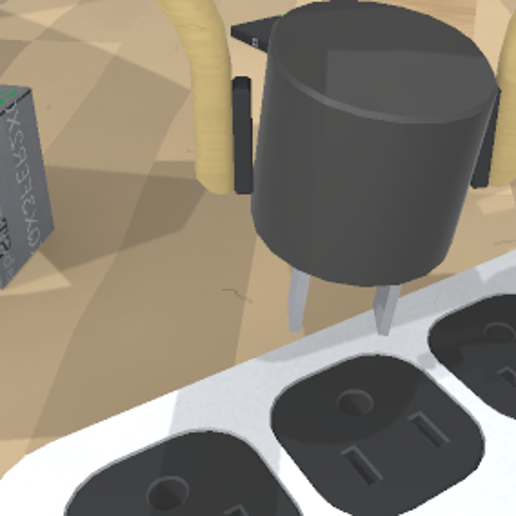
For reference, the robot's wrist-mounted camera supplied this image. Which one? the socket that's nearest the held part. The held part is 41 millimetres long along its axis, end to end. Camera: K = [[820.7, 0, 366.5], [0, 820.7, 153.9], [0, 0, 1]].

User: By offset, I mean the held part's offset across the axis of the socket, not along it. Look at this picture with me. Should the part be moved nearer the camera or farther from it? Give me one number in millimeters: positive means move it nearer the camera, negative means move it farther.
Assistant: +5.1 mm

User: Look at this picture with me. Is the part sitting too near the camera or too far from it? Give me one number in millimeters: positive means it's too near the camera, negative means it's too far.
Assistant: -5.1 mm

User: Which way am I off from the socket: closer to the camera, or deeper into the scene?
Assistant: Deeper into the scene.

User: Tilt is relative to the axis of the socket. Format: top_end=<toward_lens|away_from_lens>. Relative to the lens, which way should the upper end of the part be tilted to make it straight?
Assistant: top_end=away_from_lens

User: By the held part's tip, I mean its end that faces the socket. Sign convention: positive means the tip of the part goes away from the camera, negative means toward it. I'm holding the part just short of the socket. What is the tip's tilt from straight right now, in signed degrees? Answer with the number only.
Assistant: 6

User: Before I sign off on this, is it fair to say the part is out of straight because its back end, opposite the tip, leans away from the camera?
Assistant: No

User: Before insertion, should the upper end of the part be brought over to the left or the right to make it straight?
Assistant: left

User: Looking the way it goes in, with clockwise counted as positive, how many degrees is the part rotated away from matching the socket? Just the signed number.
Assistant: +28

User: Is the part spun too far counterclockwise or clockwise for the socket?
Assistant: Clockwise

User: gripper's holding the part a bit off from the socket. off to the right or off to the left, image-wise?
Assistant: to the left

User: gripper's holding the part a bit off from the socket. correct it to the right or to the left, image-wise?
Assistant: to the right
